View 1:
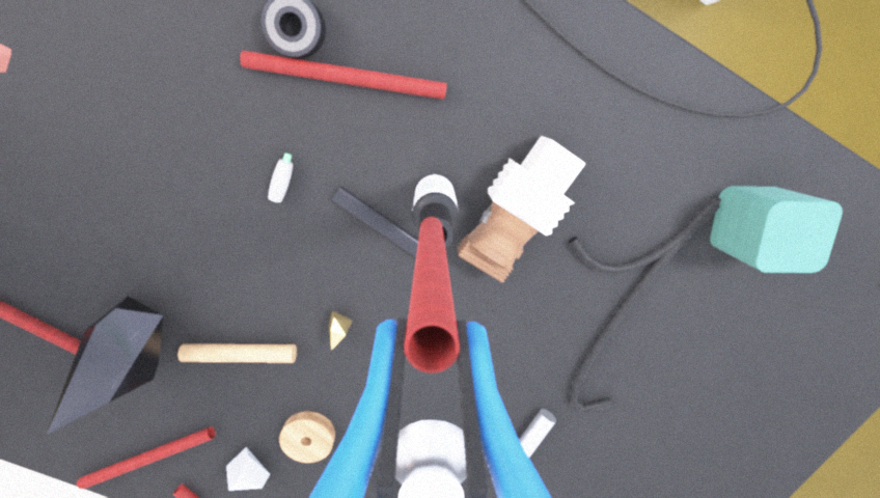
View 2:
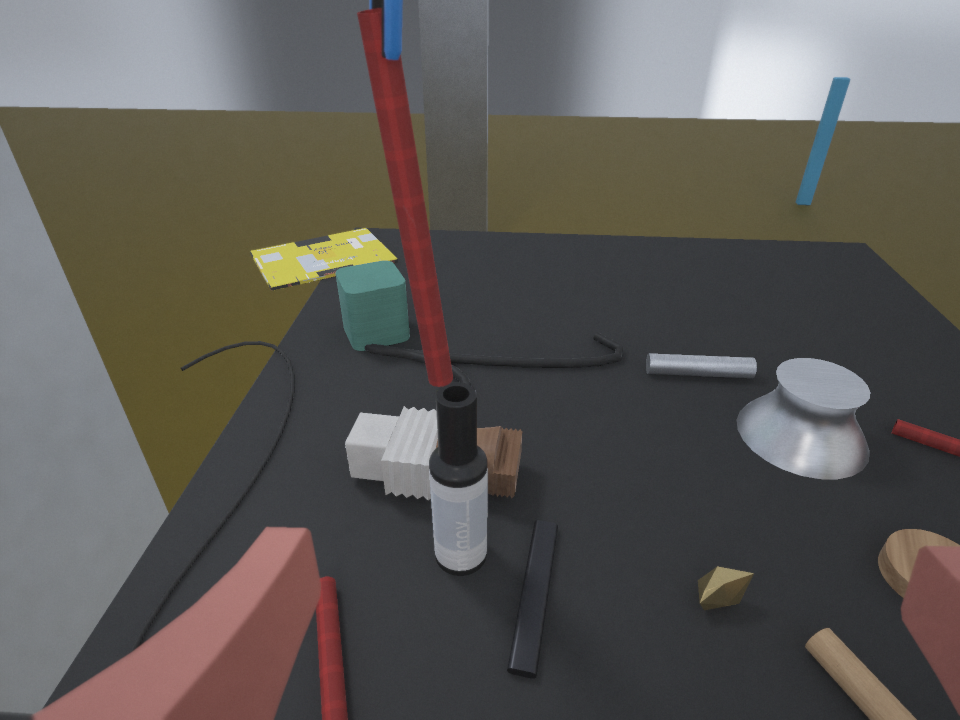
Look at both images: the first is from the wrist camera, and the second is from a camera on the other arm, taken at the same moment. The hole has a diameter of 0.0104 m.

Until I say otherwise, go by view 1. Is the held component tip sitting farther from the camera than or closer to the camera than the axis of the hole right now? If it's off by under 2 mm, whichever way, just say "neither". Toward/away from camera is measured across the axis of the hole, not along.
Closer
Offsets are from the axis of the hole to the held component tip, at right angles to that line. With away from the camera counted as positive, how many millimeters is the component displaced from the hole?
-6.7 mm
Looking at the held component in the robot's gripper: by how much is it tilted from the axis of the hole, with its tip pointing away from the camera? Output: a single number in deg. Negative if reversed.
6
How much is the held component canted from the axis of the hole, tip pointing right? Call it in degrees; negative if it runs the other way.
0
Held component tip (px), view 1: [431, 227]
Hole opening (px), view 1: [436, 235]
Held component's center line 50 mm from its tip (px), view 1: [431, 253]
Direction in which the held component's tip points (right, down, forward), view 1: [-0.02, -0.21, 0.98]
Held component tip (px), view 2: [440, 378]
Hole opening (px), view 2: [456, 393]
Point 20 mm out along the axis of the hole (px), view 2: [454, 351]
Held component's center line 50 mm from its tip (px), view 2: [419, 259]
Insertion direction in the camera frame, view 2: [0.00, 0.82, 0.57]
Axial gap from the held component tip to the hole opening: 10.8 mm
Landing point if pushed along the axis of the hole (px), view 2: [442, 401]
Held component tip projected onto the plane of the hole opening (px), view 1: [431, 221]
